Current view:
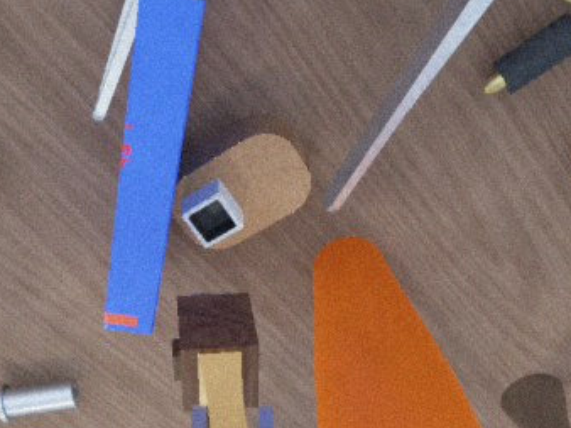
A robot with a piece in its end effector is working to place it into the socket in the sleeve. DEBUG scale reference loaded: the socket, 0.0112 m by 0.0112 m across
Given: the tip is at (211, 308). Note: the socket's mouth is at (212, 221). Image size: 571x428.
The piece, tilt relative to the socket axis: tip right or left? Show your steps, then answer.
Tip at (211, 308)
30 mm back along its center line: (220, 381)
If it were straight, that would be at (213, 385)
The difference has a component of 7.4 px right
At about 4.39 px/mm, that's 7.4 / 4.39 = 1.7 mm
Its tail end leans asin(1.7 / 30) = 3° that way, so its tip points left
=> Left
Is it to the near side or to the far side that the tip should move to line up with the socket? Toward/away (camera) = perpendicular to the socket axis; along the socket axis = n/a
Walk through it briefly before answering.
Tip at (211, 308), socket at (212, 221)
Gap along the axis ≈ 48.4 mm
Pushed straight in, it lands at (209, 217)
Its miss has a component of 4.4 px to the near side
Scale that way ≈ 2.84 px/mm
Offset = 4.4 / 2.84 = 1.5 mm
=> Far side
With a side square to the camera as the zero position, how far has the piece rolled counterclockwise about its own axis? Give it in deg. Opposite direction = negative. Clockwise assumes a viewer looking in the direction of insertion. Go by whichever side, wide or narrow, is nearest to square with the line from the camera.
-5
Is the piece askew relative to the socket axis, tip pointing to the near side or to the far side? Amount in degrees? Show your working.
If it were straight, the piece would be seen about 36° from end-on
It's seen about 34° from end-on
Its tail end leans 36 - 34 = 2° to the near side, so its tip points to the far side
=> Far side, 2°
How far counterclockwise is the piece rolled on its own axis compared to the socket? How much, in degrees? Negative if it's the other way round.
-32
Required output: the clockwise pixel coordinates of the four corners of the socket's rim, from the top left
(187, 217), (217, 199), (237, 226), (207, 243)
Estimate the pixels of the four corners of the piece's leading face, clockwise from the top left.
(191, 293), (230, 291), (230, 323), (193, 325)
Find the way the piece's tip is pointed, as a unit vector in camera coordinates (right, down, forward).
[-0.09, -0.58, 0.81]
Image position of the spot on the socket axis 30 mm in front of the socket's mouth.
(214, 274)
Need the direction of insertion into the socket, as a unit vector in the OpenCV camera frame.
[-0.04, -0.62, 0.79]
